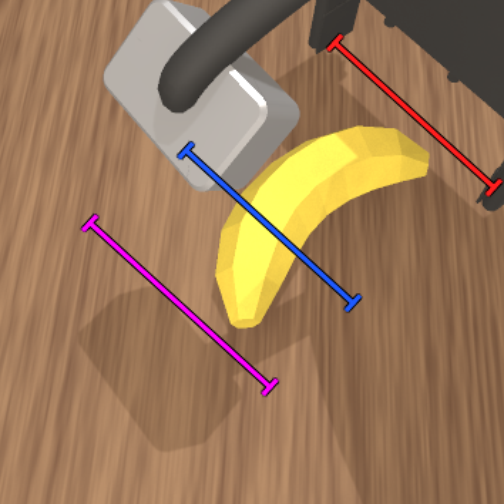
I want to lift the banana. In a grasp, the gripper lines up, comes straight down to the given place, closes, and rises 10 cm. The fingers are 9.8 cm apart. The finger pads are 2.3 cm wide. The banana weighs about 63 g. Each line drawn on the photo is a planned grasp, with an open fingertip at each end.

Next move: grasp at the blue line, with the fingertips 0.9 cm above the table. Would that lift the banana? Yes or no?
Yes
